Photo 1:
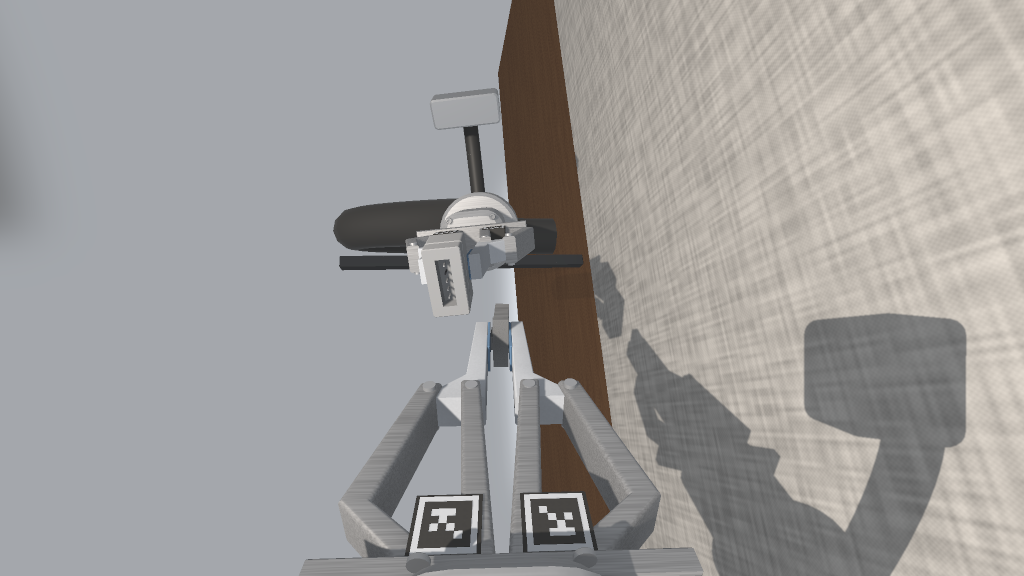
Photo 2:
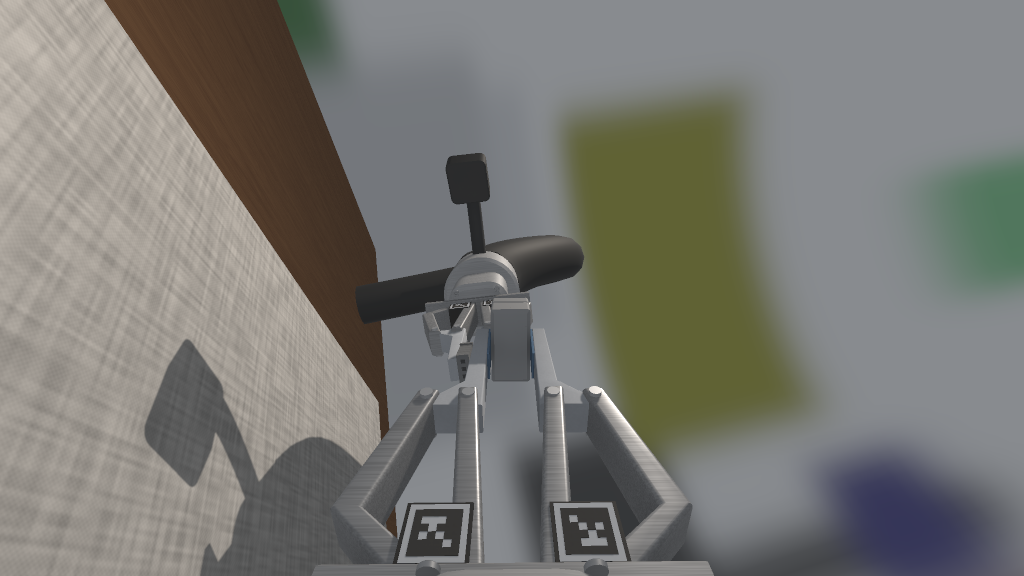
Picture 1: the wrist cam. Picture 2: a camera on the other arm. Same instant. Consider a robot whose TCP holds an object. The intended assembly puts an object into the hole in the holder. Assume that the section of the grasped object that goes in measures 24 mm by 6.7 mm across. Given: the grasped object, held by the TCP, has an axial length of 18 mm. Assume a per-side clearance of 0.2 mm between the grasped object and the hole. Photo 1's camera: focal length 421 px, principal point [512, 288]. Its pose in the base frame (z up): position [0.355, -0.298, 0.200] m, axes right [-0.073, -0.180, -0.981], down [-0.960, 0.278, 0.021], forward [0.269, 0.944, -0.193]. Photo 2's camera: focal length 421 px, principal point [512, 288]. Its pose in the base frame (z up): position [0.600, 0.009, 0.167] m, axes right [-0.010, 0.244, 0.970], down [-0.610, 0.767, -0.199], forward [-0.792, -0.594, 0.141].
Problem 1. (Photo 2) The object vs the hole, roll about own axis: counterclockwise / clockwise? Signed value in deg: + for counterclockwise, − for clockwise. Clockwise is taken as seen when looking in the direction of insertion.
-6
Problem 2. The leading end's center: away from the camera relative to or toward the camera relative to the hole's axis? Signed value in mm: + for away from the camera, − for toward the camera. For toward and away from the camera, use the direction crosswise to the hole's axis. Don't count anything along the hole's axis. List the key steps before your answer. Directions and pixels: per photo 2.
Photo 2: leading end at [464, 376], hole at [510, 331]
Photo 1: leading end at [502, 324], hole at [446, 283]
Let g be the gap along the axis, d the offset away from photo 2's camera, and s the offset to the right in photo 2
s ≈ -20.4 mm
In photo 2 it looks -23.8 mm out along the axis: 0.31 g - 0.94 d - 0.14 s = -23.8
In photo 1 it looks 11.1 mm out along the axis: 0.43 g + 0.75 d + 0.51 s = 11.1
Solving: g = 0.3 mm, d = 28.5 mm
=> 28.5
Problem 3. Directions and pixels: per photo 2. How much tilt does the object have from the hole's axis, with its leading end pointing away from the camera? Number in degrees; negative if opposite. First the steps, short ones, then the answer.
Leading end at [464, 376]
10 mm back along its center line: [467, 368]
If it were straight, that would be at [466, 368]
The difference has a component of 0.1 px toward the camera
At about 1.69 px/mm, that's 0.1 / 1.69 = 0.1 mm
Its rear end leans asin(0.1 / 10) = 1° that way, so its leading end points away from the camera
=> 1
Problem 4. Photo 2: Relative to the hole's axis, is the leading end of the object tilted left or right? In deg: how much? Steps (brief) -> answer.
Leading end at [464, 376]
10 mm back along its center line: [467, 368]
If it were straight, that would be at [466, 368]
The difference has a component of 0.6 px right
At about 1.81 px/mm, that's 0.6 / 1.81 = 0.3 mm
Its rear end leans asin(0.3 / 10) = 2° that way, so its leading end points left
=> Left, 2 deg
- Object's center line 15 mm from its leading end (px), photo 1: [501, 340]
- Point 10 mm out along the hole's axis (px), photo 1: [443, 292]
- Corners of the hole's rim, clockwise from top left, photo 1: [434, 260], [449, 259], [457, 305], [443, 306]
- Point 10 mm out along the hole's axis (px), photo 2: [510, 325]
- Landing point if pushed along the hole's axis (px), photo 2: [464, 376]
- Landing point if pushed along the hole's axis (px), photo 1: [502, 324]
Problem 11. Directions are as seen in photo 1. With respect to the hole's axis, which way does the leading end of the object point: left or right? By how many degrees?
Right, 2 deg
